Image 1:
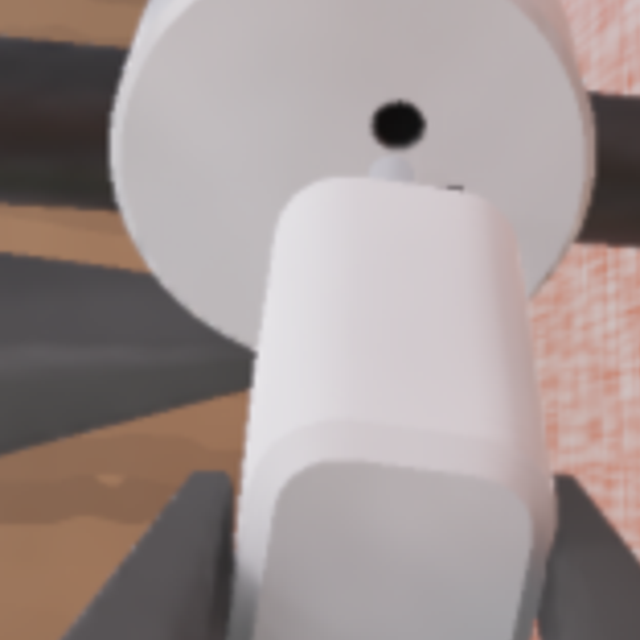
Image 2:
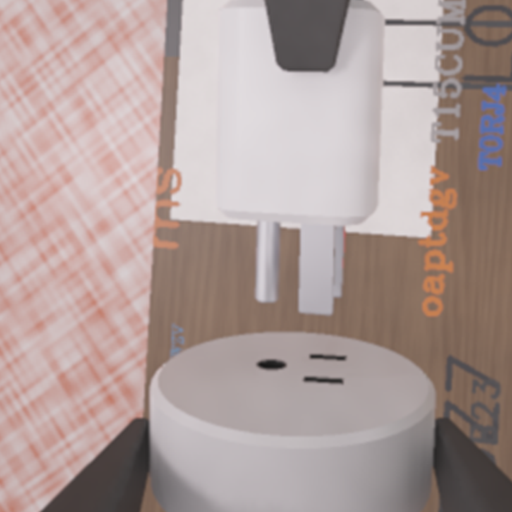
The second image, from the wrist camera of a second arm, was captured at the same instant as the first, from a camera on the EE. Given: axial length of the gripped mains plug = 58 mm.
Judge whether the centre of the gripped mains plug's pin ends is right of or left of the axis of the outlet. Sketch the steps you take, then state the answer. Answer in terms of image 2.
Tip at (295, 302), outlet at (300, 366)
Gap along the axis ≈ 13.6 mm
Pushed straight in, it lands at (294, 368)
Its miss has a component of 6.3 px left
Scale that way ≈ 4.96 px/mm
Offset = 6.3 / 4.96 = 1.3 mm
=> Left

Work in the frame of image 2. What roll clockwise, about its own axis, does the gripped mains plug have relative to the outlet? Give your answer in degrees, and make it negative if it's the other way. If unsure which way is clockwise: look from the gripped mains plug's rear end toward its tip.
5

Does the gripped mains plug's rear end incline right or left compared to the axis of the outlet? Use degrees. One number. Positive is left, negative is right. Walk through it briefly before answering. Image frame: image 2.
Tip at (295, 302)
30 mm back along its center line: (299, 152)
If it were straight, that would be at (299, 152)
The difference has a component of 0.0 px right
At about 5.12 px/mm, that's 0.0 / 5.12 = 0.0 mm
Its rear end leans asin(0.0 / 30) = 0° that way
=> 0
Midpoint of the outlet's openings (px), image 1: (395, 173)
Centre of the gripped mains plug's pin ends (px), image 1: (383, 224)
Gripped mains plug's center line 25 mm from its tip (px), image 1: (384, 360)
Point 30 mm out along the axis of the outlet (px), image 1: (396, 320)
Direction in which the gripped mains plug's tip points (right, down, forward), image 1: [0.01, -0.30, 0.95]
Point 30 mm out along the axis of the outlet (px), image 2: (304, 220)
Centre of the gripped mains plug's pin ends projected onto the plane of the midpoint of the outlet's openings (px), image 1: (383, 163)
